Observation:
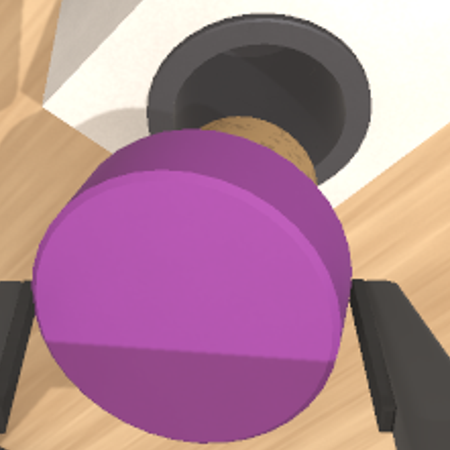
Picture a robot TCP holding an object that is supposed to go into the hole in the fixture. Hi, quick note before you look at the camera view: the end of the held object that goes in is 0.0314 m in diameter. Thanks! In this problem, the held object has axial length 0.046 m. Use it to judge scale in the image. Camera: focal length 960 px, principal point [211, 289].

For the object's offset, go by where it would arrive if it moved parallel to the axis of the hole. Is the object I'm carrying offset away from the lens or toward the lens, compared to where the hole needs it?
It's offset away from the lens.
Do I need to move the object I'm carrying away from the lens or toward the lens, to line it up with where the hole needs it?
I need to move it toward the lens.
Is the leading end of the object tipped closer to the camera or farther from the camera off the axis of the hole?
Farther
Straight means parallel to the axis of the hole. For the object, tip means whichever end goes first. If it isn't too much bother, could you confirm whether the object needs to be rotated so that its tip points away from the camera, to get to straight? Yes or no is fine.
No
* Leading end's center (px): [244, 186]
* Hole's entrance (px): [259, 119]
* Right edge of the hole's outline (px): [345, 113]
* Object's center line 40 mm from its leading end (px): [189, 300]
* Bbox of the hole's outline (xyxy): [172, 44, 345, 184]
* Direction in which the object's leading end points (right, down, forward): [0.22, -0.50, 0.84]
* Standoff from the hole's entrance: 15.2 mm
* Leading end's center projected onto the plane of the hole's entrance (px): [241, 133]
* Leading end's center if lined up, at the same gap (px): [262, 172]
